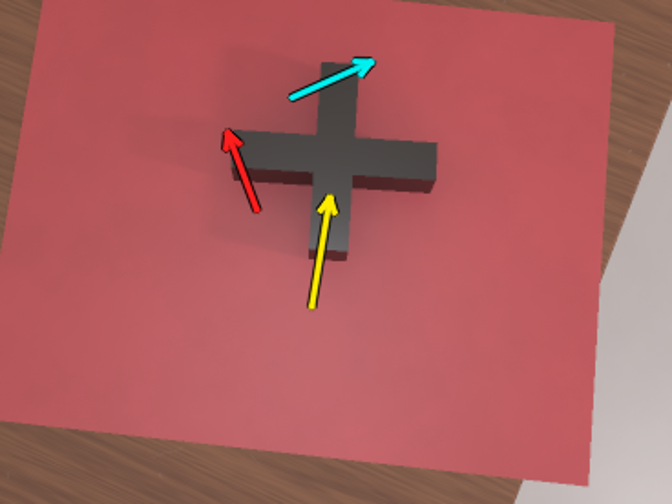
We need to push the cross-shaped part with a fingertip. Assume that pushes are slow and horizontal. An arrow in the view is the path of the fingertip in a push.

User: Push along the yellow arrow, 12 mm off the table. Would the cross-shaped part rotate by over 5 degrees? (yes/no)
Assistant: no

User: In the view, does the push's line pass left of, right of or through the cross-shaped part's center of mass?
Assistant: Through it

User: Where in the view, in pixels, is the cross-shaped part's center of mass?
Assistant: [333, 162]

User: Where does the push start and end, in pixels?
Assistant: From [311, 306] to [329, 197]
